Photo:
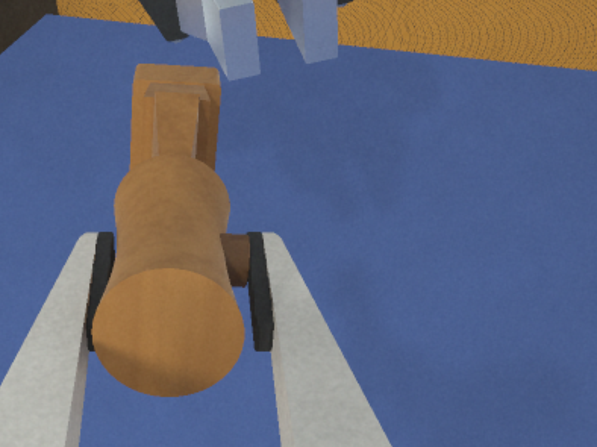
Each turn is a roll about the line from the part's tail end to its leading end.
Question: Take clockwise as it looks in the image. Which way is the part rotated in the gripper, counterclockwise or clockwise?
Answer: clockwise
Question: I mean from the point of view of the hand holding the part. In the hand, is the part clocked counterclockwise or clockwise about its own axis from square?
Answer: clockwise
